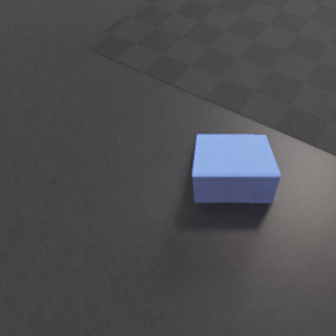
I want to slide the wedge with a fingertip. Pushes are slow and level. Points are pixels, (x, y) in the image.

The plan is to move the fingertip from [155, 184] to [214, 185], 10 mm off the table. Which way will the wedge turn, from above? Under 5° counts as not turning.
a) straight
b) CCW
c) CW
b
